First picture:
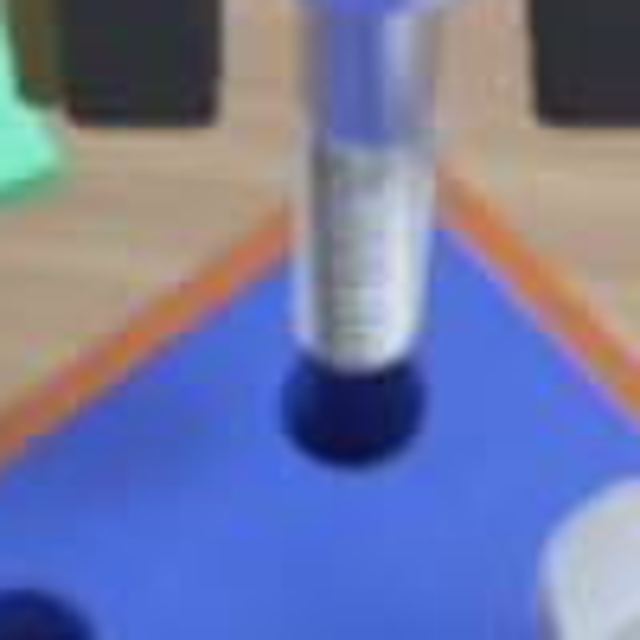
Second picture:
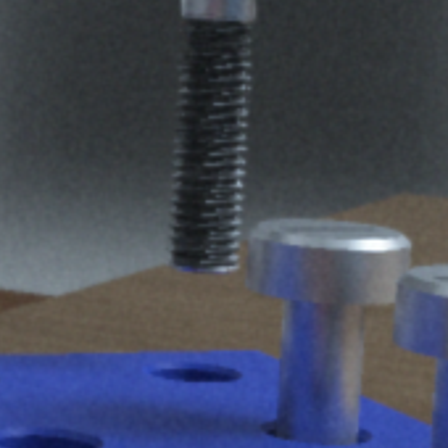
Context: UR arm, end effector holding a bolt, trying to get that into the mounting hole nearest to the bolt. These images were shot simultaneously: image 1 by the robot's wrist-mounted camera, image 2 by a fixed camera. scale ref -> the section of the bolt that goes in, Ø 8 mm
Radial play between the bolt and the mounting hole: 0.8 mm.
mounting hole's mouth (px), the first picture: (348, 399)
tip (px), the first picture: (355, 315)
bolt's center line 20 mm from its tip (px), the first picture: (363, 149)
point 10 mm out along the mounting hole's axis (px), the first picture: (351, 331)
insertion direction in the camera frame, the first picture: [0.00, 0.35, 0.94]
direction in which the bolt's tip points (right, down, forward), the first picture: [0.00, 0.36, 0.93]
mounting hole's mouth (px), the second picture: (192, 372)
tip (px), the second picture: (202, 267)
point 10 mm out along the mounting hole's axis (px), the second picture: (198, 279)
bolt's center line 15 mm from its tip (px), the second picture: (211, 127)
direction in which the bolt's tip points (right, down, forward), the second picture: [-0.06, 1.00, 0.07]
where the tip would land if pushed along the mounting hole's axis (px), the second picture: (195, 371)
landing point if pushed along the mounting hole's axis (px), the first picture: (351, 392)
